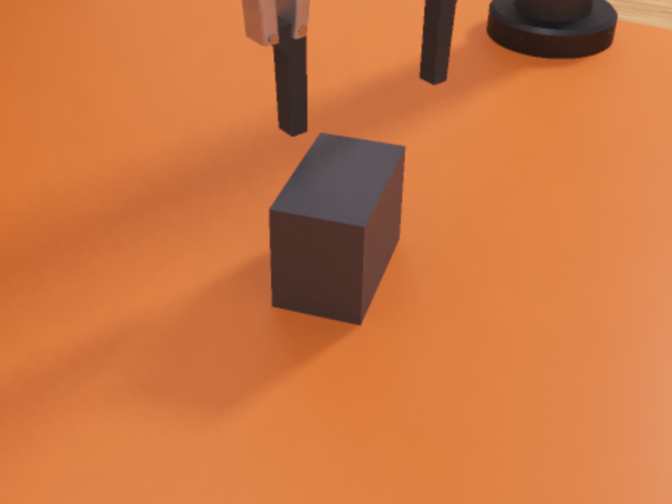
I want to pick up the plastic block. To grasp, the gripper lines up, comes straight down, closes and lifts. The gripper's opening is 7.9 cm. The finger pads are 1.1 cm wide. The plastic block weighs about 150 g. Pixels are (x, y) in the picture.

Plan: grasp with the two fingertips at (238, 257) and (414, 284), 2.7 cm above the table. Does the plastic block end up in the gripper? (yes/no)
yes
